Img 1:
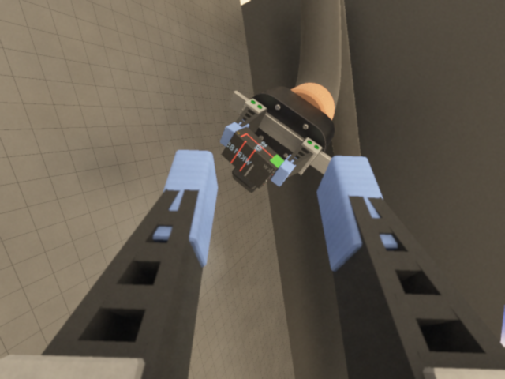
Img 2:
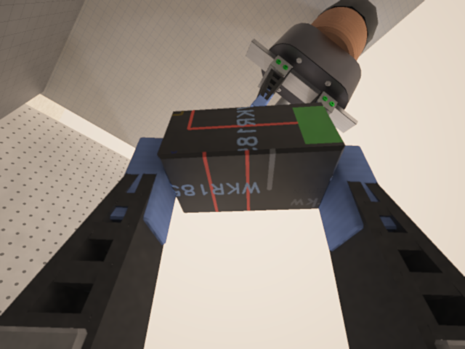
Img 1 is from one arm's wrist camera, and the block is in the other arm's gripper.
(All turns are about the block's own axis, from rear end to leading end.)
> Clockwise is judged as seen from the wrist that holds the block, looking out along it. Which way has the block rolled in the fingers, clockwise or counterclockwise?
Counterclockwise
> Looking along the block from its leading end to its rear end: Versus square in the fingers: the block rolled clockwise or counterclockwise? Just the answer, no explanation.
Clockwise
